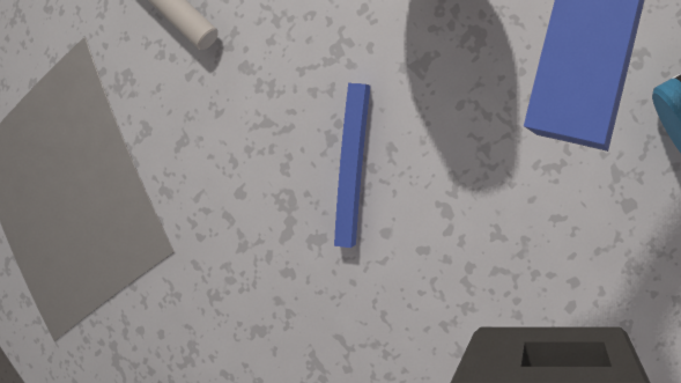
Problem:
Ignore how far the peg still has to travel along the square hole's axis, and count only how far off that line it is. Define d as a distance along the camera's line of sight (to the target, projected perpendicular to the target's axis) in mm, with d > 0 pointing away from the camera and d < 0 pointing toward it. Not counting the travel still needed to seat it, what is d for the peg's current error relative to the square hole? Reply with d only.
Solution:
4
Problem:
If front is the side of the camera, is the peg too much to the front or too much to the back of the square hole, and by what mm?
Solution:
Too much to the back, 4 mm.
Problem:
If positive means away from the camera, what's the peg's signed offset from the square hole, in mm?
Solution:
+4 mm
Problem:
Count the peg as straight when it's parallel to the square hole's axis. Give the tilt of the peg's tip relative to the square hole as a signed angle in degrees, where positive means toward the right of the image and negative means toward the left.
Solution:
-13°
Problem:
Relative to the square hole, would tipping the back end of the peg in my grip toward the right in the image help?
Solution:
No
